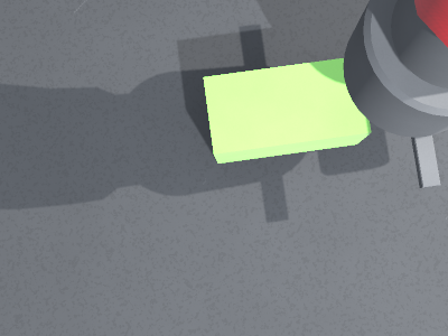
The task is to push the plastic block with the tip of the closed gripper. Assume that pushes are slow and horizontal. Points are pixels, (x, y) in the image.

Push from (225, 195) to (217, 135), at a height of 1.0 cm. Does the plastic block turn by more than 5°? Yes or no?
Yes
